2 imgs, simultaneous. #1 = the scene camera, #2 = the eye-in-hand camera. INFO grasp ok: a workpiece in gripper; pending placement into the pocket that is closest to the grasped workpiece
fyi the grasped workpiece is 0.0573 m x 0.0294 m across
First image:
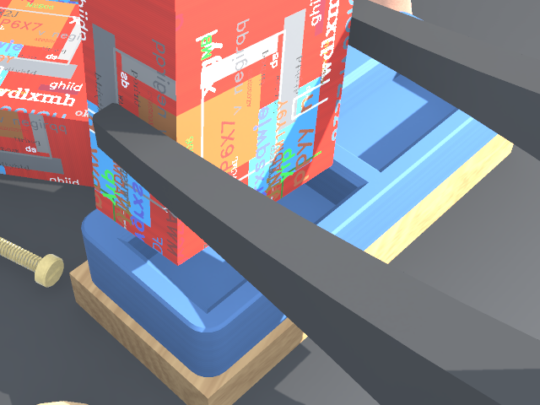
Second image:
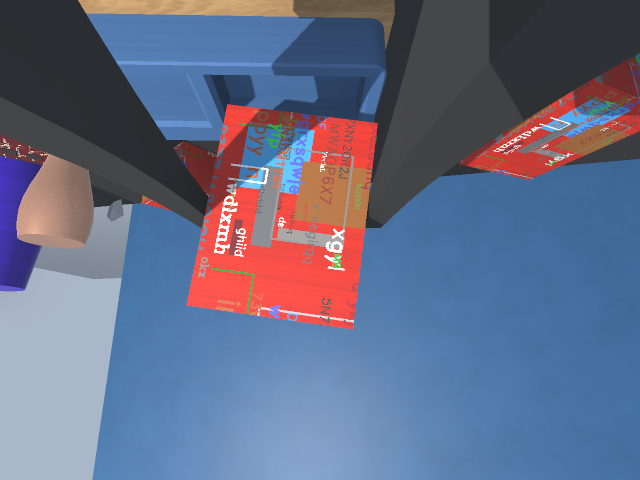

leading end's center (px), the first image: (219, 186)
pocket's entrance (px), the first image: (246, 208)
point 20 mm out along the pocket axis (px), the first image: (247, 156)
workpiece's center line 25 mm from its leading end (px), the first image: (221, 104)
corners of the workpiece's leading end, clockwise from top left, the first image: (96, 208), (252, 121), (332, 165), (177, 266)
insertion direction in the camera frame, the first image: [-0.03, 0.67, 0.74]
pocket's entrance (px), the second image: (290, 104)
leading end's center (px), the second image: (304, 131)
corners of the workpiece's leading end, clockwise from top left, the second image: (227, 104), (377, 122), (367, 155), (243, 139)
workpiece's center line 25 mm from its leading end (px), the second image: (294, 188)
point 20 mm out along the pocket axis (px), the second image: (289, 148)
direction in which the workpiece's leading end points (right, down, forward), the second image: [0.14, -0.97, 0.18]
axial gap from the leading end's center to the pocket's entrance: 9.5 mm
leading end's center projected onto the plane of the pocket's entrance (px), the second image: (304, 112)
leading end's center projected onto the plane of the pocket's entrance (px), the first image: (219, 210)

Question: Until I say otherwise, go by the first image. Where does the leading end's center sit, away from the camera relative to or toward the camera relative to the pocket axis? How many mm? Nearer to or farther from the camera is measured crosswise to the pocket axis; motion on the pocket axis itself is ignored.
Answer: toward, 0.5 mm

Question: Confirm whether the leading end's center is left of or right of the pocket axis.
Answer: left

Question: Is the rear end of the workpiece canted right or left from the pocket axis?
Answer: right

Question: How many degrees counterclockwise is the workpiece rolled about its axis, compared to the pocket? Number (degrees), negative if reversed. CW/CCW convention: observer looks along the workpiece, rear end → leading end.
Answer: 1

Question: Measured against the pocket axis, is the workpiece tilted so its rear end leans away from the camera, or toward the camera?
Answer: away

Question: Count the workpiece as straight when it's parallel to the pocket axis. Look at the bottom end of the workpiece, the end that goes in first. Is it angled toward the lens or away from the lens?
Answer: toward
